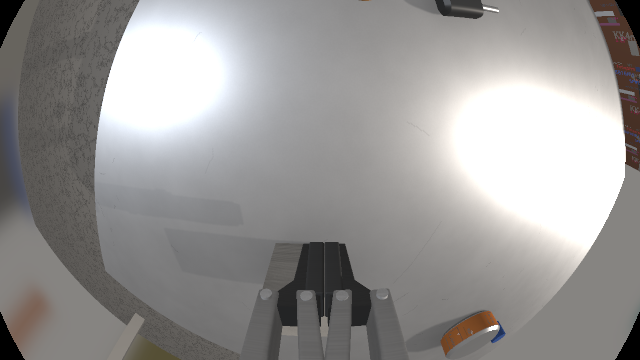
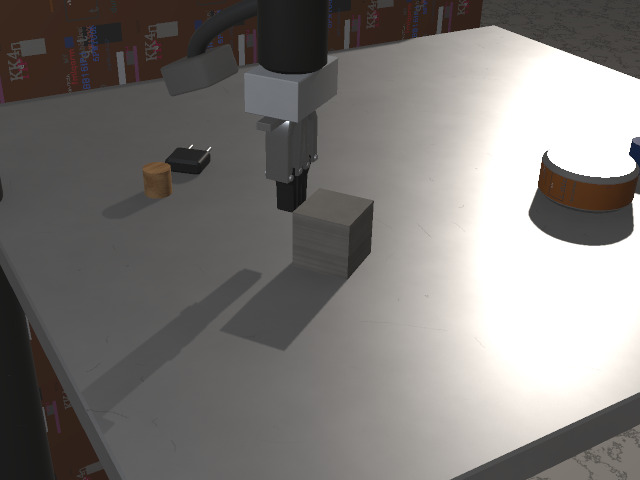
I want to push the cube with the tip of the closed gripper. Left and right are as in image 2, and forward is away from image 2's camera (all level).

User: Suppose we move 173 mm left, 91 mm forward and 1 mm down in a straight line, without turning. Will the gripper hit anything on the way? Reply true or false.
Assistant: false
